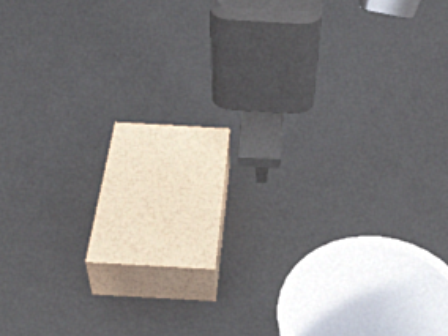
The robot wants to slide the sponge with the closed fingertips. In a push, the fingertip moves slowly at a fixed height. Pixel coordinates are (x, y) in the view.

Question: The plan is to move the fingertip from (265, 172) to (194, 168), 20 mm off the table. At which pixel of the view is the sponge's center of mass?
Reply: (163, 208)

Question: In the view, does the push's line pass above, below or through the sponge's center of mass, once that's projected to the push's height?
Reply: Above it

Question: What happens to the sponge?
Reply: It slides, and turns counterclockwise by about 10° (seen from above).
